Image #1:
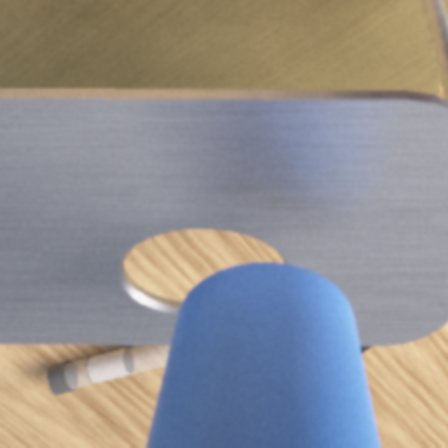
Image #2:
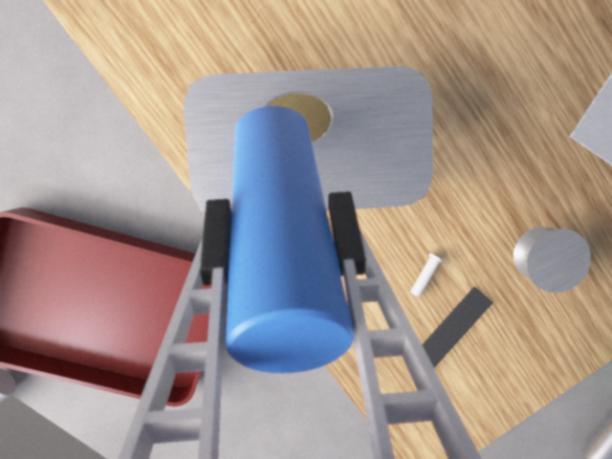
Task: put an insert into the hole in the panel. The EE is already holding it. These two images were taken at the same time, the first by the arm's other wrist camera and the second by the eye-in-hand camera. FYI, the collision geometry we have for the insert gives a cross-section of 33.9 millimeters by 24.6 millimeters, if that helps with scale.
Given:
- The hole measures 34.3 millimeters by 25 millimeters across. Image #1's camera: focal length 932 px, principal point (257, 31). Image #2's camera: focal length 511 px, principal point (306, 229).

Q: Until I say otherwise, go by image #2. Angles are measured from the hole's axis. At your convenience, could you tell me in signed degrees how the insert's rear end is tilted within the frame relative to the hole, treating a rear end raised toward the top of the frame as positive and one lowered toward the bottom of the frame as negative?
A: -26.9°
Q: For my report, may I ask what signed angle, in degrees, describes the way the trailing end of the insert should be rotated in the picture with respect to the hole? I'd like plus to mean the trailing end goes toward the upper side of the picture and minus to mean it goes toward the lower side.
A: +26.9°
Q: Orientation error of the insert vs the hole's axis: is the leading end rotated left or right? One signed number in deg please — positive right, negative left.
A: -2.0
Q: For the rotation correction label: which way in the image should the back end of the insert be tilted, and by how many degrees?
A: Left, 2.0°
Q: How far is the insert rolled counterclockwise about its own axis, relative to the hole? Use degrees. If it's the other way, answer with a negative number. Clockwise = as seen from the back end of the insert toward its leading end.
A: +0.1
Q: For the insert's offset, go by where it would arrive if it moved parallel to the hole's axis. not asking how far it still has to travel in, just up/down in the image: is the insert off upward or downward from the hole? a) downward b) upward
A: a
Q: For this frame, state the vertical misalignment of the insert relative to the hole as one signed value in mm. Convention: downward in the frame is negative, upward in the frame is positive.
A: -5.7 mm
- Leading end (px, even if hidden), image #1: (265, 321)
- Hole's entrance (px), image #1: (204, 274)
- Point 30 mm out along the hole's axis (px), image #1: (195, 400)
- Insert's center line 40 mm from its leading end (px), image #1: (263, 434)
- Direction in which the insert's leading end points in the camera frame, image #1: [0.02, -0.12, 0.99]
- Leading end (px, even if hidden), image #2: (271, 129)
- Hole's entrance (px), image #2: (297, 118)
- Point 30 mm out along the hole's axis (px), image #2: (300, 115)
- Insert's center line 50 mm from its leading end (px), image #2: (276, 186)
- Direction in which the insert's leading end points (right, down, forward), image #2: [-0.09, -0.59, 0.80]
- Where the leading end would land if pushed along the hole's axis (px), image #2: (271, 130)
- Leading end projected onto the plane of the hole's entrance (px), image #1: (265, 258)
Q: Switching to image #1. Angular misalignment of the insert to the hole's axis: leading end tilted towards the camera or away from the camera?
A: Away
